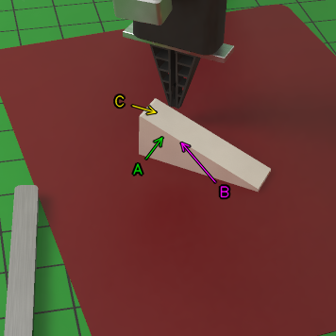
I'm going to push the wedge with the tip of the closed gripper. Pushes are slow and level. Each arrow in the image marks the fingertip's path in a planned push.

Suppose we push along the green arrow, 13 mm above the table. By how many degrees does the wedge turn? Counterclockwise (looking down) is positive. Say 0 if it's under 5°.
-17
